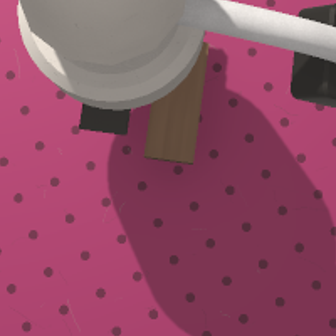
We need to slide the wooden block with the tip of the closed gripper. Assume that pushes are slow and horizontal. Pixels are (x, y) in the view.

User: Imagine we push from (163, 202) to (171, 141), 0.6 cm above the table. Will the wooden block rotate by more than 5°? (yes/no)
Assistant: no
